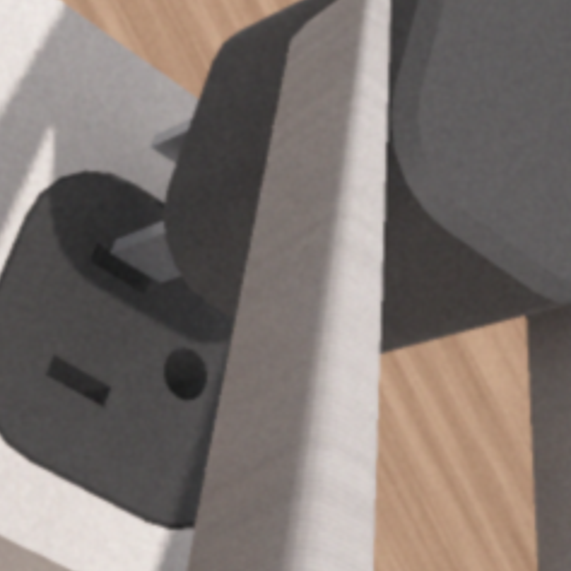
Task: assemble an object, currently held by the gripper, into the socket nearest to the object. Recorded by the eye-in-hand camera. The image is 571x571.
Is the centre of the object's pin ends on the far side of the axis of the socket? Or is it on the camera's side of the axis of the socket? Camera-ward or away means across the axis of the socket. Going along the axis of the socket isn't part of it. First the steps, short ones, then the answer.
Tip at (194, 233), socket at (140, 347)
Gap along the axis ≈ 2.7 mm
Pushed straight in, it lands at (178, 239)
Its miss has a component of 71.3 px away from the camera
Scale that way ≈ 7.87 px/mm
Offset = 71.3 / 7.87 = 9.1 mm
Answer: far side
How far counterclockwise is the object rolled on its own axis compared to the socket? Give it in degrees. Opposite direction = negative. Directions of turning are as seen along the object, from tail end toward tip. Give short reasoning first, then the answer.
Across its tip, its midline runs from (131, 194) to (253, 269)
Matched to the socket, that would run from (132, 192) to (252, 271)
So it's rolled about 1° counterclockwise
Answer: +1
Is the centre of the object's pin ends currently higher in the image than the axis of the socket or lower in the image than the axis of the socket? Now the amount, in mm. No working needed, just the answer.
higher, 9.1 mm
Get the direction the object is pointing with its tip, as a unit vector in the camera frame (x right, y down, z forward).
[-0.71, 0.28, 0.65]
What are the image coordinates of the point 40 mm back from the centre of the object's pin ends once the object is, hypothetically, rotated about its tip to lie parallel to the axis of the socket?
(470, 123)
